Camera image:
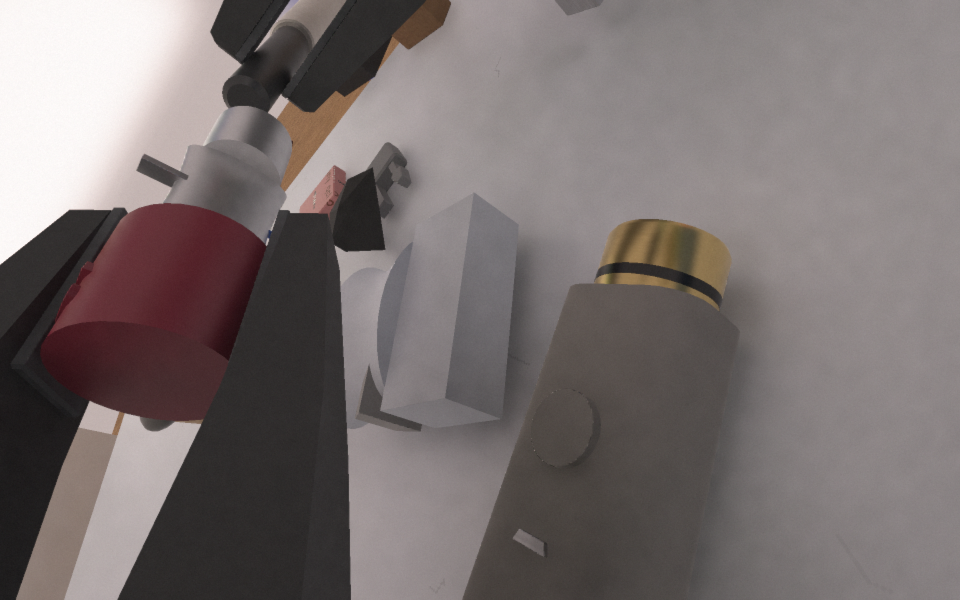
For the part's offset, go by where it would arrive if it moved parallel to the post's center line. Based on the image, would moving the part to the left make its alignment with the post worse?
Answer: No
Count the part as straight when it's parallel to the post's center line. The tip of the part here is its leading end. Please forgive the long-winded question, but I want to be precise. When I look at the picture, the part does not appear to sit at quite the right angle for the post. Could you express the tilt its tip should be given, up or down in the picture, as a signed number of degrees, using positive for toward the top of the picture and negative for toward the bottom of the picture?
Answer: -9°
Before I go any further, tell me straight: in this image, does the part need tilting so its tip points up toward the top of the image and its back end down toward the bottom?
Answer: No
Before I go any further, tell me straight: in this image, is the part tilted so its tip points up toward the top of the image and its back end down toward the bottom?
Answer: Yes
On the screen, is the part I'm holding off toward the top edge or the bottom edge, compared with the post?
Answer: bottom
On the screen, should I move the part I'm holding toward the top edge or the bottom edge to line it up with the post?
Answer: top
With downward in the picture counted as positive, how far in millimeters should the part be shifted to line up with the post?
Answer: -4 mm
